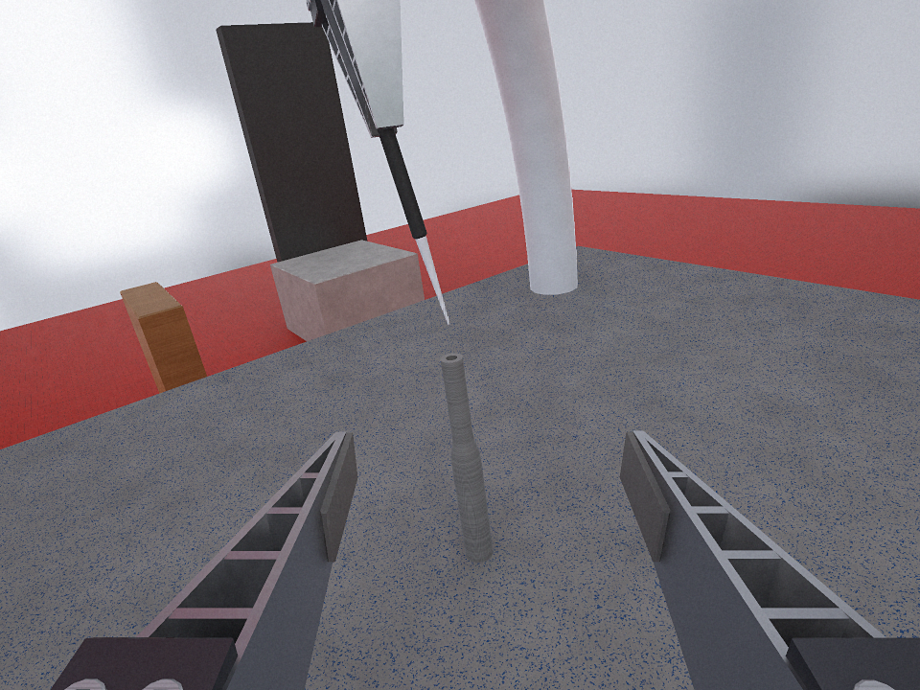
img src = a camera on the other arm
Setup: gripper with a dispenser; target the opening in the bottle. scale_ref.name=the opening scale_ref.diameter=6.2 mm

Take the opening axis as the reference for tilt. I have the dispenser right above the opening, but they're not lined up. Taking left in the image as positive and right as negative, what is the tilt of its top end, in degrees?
10°
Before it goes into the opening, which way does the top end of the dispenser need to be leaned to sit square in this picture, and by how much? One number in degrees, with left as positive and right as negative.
-10°
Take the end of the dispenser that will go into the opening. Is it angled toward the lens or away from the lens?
Toward the lens
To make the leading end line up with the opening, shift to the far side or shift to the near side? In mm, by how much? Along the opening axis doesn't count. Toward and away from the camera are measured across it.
0.6 mm to the near side
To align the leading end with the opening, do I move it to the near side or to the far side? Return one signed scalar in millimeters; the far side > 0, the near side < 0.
-0.6
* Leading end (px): x=448, y=324
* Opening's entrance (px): x=451, y=357
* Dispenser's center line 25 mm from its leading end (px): x=434, y=279
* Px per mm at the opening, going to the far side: 0.8
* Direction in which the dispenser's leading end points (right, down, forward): [0.29, 0.90, 0.32]
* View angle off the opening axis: 65°
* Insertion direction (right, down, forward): [0.12, 0.91, 0.40]
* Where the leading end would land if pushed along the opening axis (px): x=453, y=357
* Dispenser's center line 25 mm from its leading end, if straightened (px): x=442, y=279
